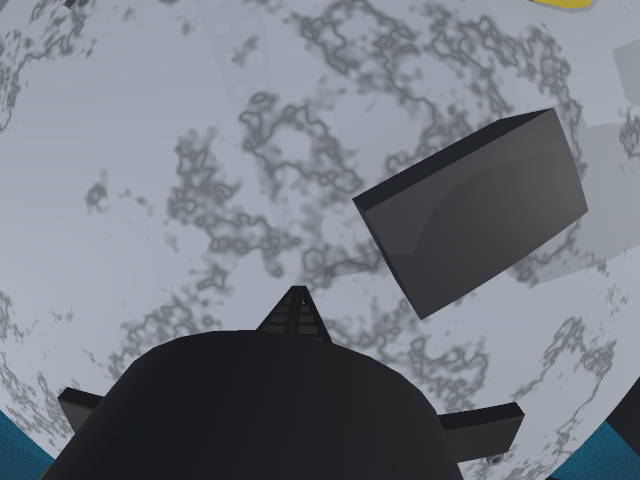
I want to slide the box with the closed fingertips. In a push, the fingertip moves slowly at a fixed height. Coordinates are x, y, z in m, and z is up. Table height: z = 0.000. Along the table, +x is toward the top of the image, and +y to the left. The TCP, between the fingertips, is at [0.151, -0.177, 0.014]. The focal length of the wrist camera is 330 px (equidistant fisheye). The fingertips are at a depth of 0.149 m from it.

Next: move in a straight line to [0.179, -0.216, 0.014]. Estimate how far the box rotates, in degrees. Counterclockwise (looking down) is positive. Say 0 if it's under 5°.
0

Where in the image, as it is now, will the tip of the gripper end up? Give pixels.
[388, 229]
